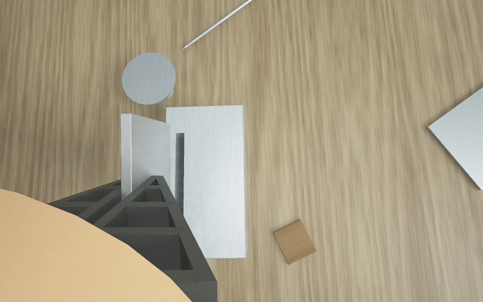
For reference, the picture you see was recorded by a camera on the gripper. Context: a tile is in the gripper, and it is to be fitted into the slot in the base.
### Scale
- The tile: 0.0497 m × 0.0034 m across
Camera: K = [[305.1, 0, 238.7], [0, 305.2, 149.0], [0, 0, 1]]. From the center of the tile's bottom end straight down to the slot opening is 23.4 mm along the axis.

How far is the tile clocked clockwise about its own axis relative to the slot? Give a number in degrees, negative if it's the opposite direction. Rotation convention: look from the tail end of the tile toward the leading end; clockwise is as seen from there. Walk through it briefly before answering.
Across its leading end, its midline runs from (166, 124) to (167, 224)
Matched to the slot, that would run from (165, 124) to (168, 224)
So it's rolled about 1° clockwise
Answer: 1

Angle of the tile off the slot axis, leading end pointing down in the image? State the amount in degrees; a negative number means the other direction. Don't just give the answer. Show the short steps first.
Leading end at (167, 174)
50 mm back along its center line: (131, 189)
If it were straight, that would be at (123, 163)
The difference has a component of 26.6 px down in the image
At about 3.01 px/mm, that's 26.6 / 3.01 = 8.8 mm
Its tail end leans asin(8.8 / 50) = 10° that way, so its leading end points up in the image
Answer: -10

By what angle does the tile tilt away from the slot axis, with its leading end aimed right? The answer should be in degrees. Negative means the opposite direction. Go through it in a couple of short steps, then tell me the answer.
Leading end at (167, 174)
50 mm back along its center line: (131, 189)
If it were straight, that would be at (123, 163)
The difference has a component of 8.4 px right
At about 2.93 px/mm, that's 8.4 / 2.93 = 2.9 mm
Its tail end leans asin(2.9 / 50) = 3° that way, so its leading end points left
Answer: -3
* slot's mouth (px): (179, 176)
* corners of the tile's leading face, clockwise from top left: (163, 124), (170, 124), (170, 224), (163, 224)
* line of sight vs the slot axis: 15°
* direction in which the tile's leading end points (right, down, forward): [0.00, -0.02, 1.00]
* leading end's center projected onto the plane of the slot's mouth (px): (179, 177)
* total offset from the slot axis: 0.4 mm
